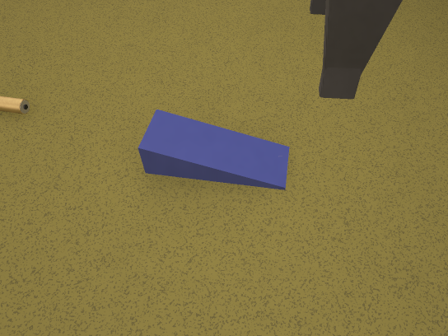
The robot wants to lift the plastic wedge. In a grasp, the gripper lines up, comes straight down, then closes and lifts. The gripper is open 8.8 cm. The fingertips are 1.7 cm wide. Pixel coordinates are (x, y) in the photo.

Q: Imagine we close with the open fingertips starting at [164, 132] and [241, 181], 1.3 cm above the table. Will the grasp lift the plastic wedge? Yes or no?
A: No
